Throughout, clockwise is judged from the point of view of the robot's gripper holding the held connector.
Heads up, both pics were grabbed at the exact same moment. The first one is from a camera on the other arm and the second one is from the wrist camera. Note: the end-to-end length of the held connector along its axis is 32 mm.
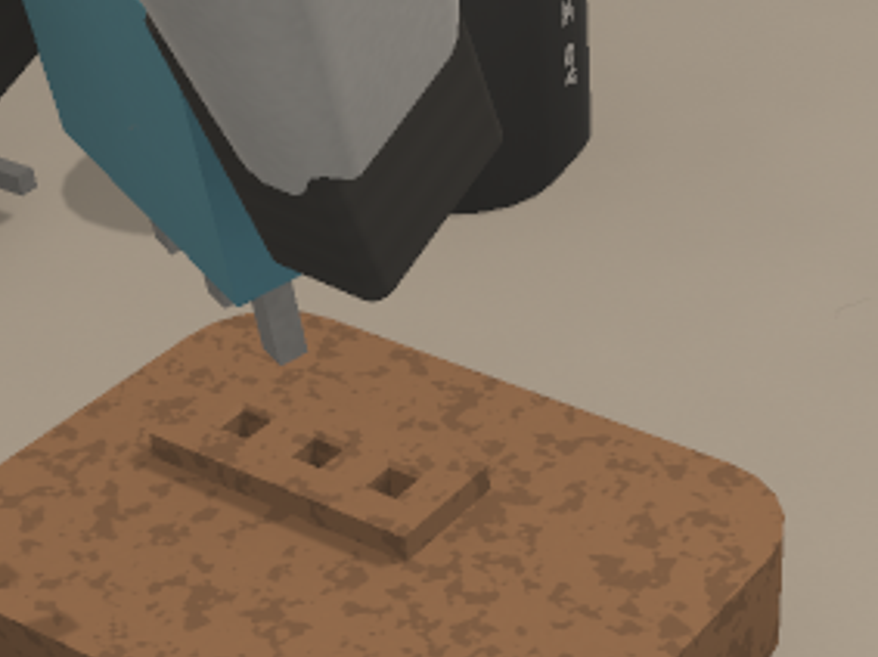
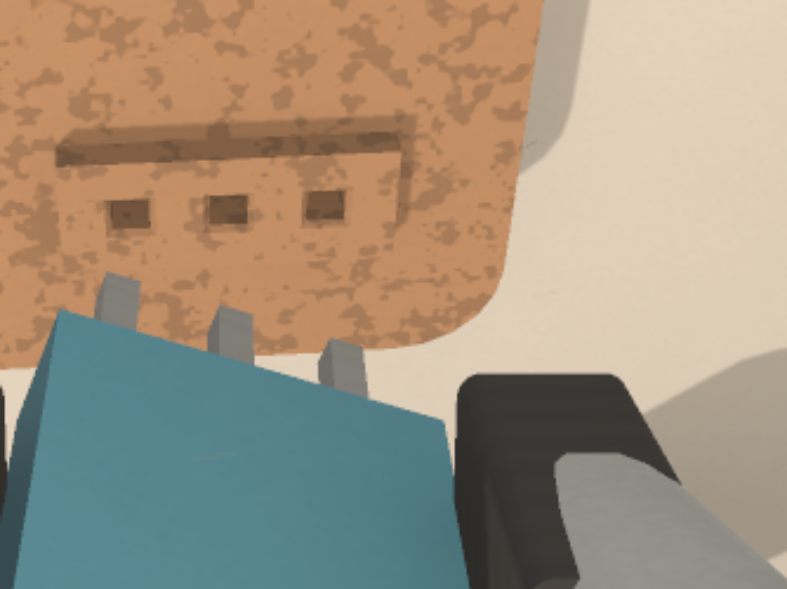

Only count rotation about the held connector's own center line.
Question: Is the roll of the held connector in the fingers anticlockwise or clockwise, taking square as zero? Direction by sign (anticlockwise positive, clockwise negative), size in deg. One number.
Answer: -20
